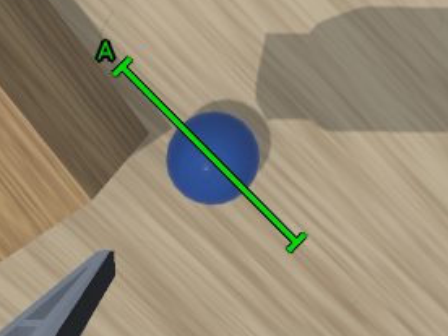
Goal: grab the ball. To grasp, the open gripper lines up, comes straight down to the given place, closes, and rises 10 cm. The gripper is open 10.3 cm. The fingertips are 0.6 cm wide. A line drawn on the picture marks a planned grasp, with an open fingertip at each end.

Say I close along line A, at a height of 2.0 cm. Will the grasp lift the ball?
Yes.
